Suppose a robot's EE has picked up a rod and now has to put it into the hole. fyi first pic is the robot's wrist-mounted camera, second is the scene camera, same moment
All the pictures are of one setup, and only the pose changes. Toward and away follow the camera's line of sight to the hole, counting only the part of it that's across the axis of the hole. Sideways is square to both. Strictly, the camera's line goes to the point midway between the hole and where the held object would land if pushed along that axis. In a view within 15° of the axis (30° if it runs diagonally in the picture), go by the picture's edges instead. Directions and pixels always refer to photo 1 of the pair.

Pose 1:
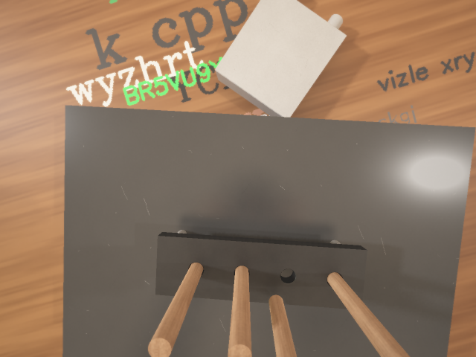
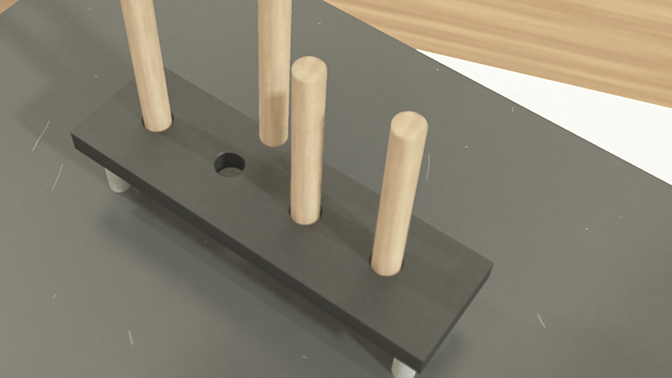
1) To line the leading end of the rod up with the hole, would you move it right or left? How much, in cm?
0.82 cm right
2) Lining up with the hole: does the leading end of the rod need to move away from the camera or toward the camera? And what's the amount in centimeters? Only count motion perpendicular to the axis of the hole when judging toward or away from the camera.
0.62 cm toward
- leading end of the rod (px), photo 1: (275, 301)
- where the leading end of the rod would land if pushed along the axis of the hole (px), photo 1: (274, 294)
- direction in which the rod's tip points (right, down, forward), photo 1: [0.05, -0.06, 1.00]
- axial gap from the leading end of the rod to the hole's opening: 0.53 cm

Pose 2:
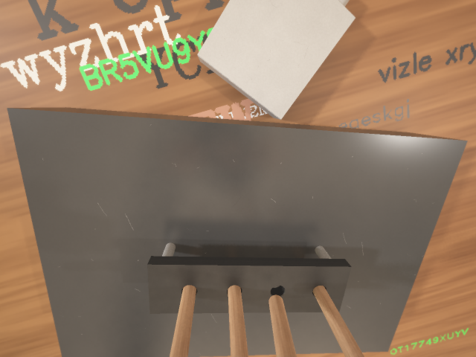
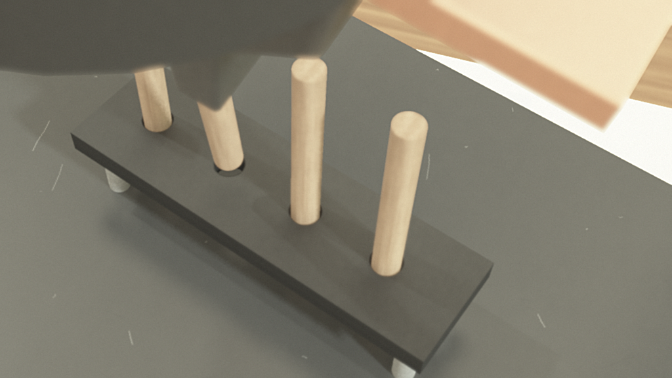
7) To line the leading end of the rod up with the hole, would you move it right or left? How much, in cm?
0.21 cm right
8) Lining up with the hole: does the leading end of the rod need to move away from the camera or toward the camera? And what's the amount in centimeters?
0.52 cm away
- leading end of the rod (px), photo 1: (275, 301)
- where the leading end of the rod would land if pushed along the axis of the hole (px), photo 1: (270, 284)
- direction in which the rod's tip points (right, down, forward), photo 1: [0.05, -0.06, 1.00]
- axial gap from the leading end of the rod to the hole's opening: 0.99 cm

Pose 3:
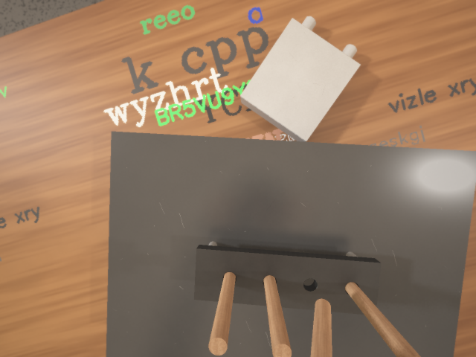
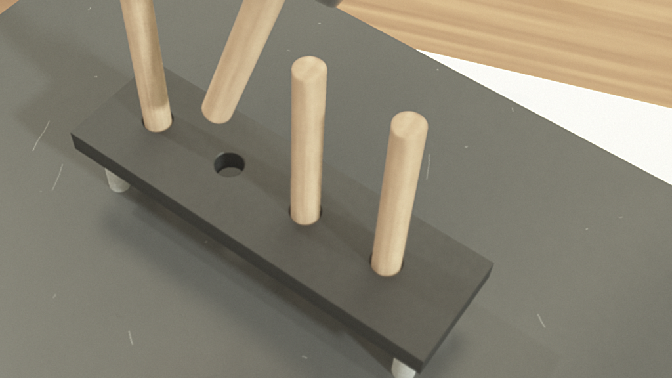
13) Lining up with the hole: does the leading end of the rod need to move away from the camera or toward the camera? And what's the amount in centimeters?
0.36 cm away
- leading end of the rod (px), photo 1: (322, 306)
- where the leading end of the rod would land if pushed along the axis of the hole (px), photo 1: (308, 278)
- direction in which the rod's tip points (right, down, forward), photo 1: [0.37, -0.07, 0.93]
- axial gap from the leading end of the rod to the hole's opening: 2.21 cm
